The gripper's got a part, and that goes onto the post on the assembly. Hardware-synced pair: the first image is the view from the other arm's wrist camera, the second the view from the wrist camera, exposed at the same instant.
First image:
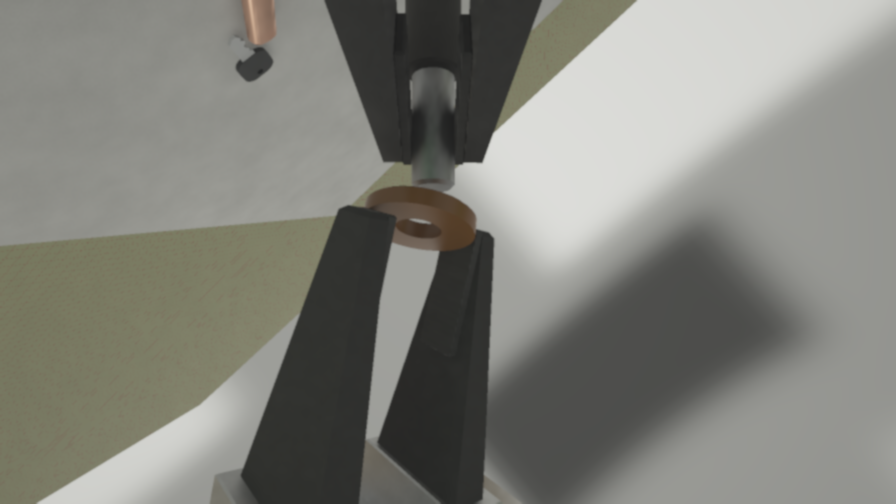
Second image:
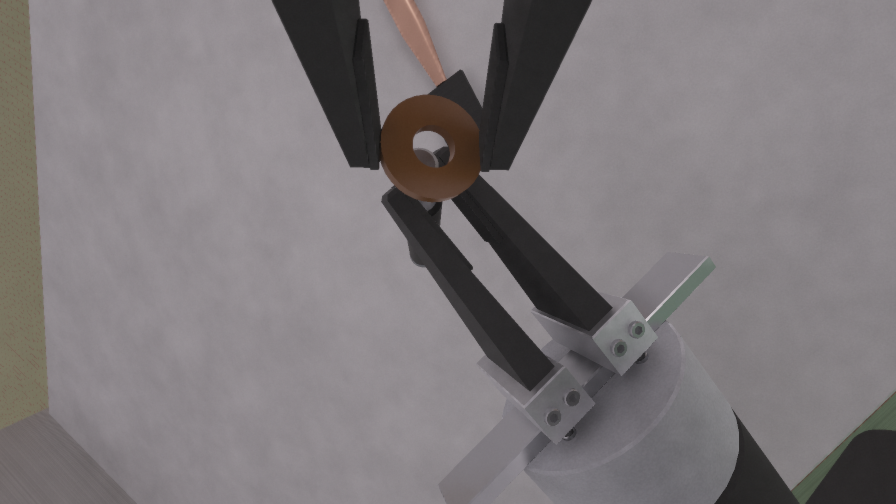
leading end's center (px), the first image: [421, 213]
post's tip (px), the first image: [433, 188]
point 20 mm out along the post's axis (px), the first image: [433, 269]
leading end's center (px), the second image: [429, 151]
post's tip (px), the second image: [419, 164]
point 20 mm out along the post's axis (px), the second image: [417, 132]
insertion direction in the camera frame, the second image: [-0.05, 0.20, 0.98]
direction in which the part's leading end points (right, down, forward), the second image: [-0.32, 0.12, 0.94]
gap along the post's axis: 7 mm
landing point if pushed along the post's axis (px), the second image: [429, 161]
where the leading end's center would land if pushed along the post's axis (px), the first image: [421, 186]
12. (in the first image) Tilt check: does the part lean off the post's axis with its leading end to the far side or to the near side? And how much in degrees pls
far side, 13.5°
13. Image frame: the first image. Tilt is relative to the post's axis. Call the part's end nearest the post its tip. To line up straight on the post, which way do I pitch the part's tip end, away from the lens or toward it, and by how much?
Toward the lens, 13.5°
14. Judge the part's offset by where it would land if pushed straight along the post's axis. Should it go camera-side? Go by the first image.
No.
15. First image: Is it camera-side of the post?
Yes.
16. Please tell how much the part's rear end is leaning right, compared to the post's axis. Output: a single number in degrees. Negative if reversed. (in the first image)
-9.0
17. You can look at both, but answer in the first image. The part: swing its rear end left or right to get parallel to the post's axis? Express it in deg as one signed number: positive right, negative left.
9.0
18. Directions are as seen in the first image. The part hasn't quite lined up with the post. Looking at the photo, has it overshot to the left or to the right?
It has overshot to the left.
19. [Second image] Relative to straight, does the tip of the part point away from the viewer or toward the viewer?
away
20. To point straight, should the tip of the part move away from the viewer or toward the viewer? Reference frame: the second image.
toward
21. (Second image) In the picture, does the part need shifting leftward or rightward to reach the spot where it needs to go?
It needs shifting leftward.
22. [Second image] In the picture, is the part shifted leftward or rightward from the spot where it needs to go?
It's shifted rightward.
